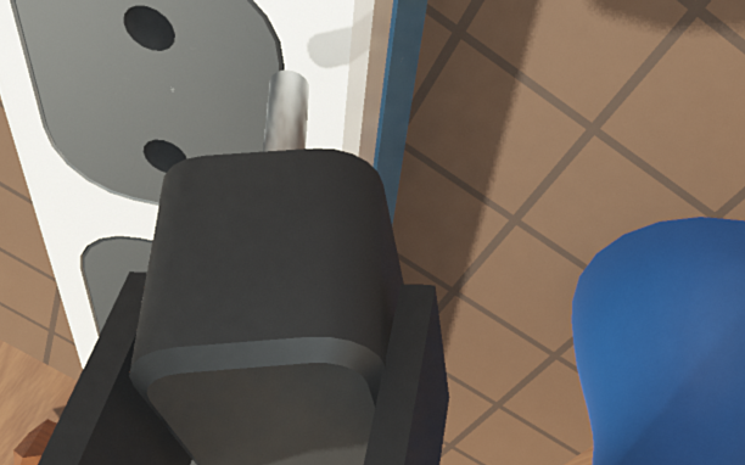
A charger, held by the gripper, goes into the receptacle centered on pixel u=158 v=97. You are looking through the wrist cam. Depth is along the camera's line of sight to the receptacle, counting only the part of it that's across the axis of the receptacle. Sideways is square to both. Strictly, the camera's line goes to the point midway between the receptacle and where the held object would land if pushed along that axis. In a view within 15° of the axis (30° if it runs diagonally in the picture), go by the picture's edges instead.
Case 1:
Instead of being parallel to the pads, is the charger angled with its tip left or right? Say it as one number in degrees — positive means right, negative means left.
-9

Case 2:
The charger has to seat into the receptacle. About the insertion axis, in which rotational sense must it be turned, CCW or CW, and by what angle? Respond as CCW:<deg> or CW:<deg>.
CW:14

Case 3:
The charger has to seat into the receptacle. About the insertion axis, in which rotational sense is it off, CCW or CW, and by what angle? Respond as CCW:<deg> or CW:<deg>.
CCW:14

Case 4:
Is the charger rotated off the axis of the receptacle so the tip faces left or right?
left

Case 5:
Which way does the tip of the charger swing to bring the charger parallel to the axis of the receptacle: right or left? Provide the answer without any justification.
right
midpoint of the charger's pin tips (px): [308, 144]
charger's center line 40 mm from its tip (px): [292, 436]
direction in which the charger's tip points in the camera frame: [-0.09, -0.85, 0.52]
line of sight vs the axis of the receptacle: 43°
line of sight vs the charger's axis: 45°
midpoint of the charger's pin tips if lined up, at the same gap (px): [150, 112]
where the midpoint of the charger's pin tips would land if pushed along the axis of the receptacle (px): [313, 129]
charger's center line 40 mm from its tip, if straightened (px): [214, 414]
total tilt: 11°
